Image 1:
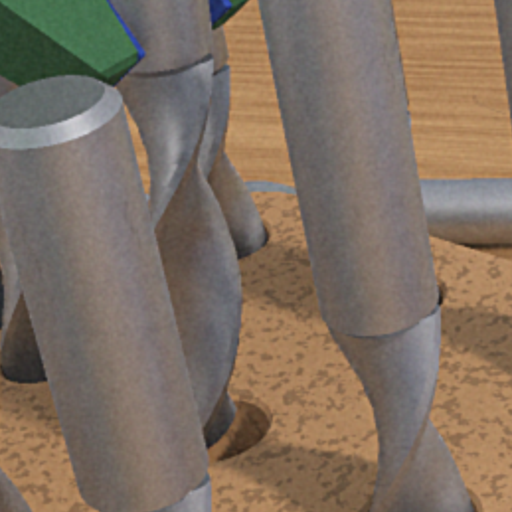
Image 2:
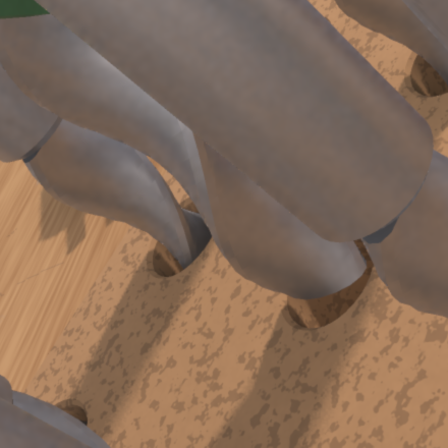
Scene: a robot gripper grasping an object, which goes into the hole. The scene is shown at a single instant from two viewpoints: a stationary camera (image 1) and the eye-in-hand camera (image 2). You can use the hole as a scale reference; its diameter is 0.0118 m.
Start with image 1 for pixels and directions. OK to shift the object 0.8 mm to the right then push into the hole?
Not yet. Swing the object's back end 5° to the left, pivoting on its leading end. Then make that move, and push it straight in.
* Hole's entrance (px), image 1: (215, 427)
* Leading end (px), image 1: (207, 426)
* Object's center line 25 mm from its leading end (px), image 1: (181, 228)
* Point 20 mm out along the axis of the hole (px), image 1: (178, 272)
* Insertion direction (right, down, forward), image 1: [0.17, 0.88, 0.44]
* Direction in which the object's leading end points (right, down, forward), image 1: [0.08, 0.89, 0.44]
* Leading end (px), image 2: (326, 277)
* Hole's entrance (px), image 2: (326, 275)
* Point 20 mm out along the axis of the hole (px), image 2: (198, 173)
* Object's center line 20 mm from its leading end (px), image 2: (198, 163)
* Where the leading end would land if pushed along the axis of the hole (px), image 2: (329, 279)
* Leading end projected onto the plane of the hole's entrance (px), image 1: (208, 429)
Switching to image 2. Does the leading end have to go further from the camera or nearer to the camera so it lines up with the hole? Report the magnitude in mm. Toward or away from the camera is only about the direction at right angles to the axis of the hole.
Further, 0.8 mm
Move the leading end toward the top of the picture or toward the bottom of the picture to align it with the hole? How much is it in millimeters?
Up, 0.2 mm
